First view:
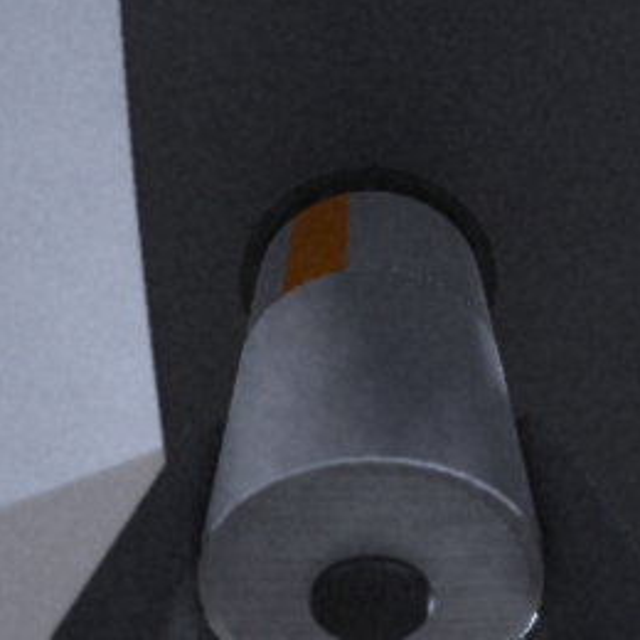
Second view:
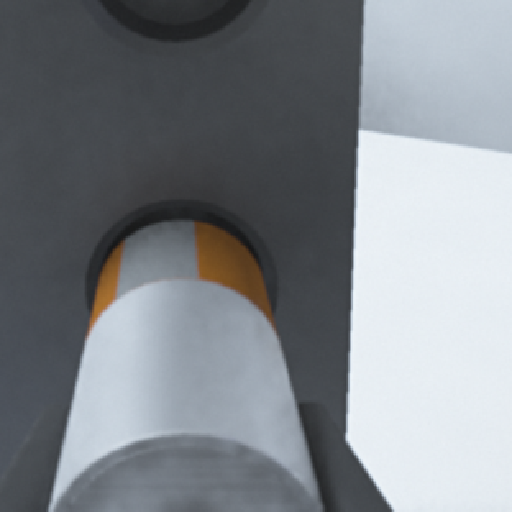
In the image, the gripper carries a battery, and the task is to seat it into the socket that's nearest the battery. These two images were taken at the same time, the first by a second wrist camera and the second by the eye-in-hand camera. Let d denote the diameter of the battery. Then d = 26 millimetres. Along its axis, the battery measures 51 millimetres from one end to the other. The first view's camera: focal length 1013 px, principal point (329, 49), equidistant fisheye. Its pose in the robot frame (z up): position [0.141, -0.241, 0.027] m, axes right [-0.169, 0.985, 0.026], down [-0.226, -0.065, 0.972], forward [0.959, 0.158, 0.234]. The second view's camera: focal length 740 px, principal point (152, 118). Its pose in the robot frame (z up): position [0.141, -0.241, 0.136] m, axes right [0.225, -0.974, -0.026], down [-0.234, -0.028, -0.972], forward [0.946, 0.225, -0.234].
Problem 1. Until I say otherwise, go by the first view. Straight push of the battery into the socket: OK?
Yes. It's lined up and straight, so guide it straight in.
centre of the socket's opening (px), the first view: (368, 287)
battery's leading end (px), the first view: (369, 293)
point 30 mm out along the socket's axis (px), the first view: (369, 433)
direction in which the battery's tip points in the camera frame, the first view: [0.03, -0.23, 0.97]
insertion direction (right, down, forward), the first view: [0.03, -0.23, 0.97]
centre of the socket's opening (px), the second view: (181, 290)
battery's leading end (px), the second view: (181, 297)
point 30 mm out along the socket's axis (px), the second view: (183, 406)
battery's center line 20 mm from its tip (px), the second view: (182, 370)
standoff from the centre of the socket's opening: 1.9 mm
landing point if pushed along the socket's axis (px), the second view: (181, 292)
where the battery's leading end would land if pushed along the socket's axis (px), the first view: (368, 285)
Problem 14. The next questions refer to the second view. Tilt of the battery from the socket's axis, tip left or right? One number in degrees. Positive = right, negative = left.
0
